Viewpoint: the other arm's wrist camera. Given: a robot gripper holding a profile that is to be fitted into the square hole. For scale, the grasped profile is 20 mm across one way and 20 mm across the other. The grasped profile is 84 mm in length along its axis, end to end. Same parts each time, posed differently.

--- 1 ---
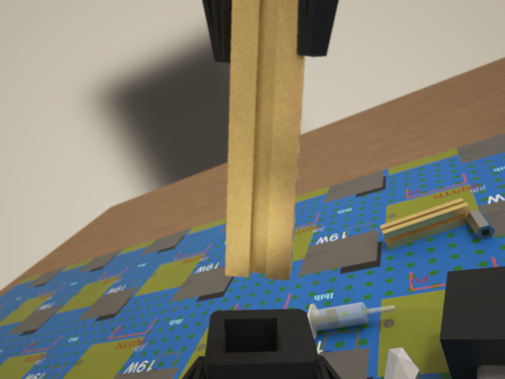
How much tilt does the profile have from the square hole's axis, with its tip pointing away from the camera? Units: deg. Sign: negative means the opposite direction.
-11

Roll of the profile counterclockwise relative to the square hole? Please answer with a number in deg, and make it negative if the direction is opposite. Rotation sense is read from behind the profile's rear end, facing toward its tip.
-10

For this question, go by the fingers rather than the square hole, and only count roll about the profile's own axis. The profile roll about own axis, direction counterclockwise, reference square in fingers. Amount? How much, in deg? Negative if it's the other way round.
30

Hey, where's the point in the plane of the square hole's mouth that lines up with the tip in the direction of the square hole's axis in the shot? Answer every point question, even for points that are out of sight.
[260, 339]

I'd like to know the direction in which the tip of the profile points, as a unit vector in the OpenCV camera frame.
[-0.04, 0.98, 0.22]

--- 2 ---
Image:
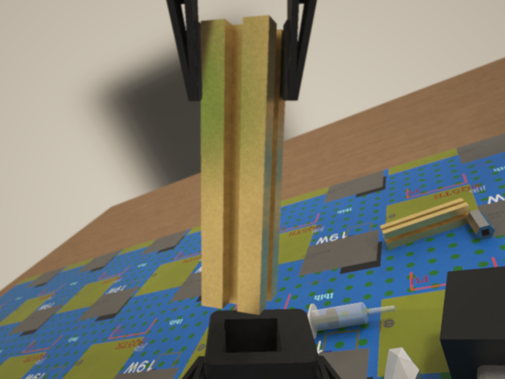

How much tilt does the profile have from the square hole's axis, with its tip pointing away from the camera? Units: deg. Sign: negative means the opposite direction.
-9

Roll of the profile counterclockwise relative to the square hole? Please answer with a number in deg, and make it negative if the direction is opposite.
-21

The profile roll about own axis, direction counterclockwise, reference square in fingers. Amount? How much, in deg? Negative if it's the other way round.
-20

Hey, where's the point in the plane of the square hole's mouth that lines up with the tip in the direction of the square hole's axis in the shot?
[241, 339]

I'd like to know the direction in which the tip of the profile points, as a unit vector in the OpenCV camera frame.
[-0.03, 0.97, 0.24]

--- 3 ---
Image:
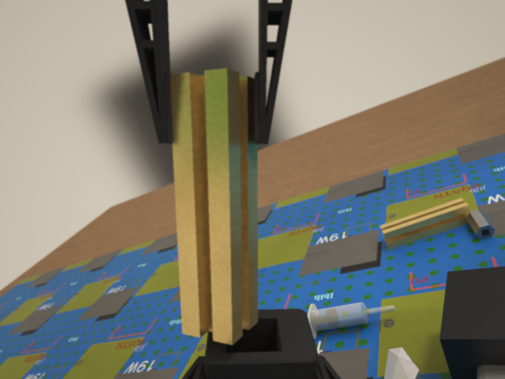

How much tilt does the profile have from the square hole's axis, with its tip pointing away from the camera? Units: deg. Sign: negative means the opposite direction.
-9

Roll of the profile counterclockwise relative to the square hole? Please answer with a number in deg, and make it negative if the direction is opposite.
-27

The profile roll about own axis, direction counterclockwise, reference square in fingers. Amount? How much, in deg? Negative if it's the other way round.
-27

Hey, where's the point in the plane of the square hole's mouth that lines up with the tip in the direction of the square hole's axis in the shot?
[221, 336]

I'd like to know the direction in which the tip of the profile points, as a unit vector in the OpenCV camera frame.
[0.00, 0.97, 0.24]

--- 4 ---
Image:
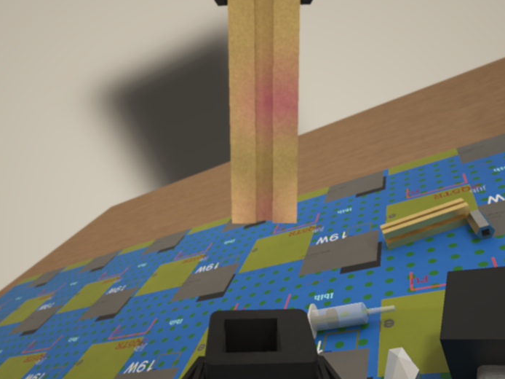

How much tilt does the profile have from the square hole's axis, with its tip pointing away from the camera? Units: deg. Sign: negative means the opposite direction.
-11

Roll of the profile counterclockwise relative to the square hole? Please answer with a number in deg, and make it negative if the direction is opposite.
-3

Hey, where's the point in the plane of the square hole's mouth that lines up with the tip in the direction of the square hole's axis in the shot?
[264, 328]

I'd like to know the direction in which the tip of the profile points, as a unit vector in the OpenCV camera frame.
[0.01, 0.98, 0.21]

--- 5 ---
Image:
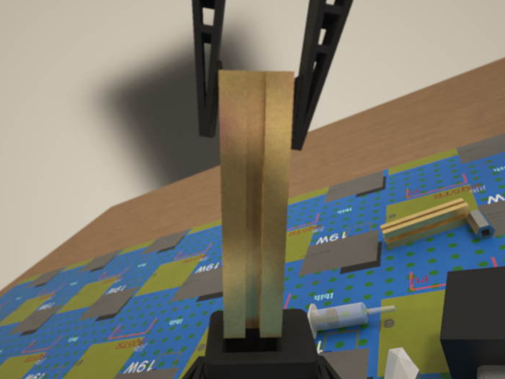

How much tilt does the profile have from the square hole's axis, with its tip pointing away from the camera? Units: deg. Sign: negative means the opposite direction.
0

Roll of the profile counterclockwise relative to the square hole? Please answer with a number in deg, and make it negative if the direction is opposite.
1

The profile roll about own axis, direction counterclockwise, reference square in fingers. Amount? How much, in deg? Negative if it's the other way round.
0

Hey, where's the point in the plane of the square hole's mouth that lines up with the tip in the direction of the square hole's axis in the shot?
[251, 330]

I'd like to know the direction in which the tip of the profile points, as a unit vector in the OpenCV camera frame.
[-0.01, 0.92, 0.40]
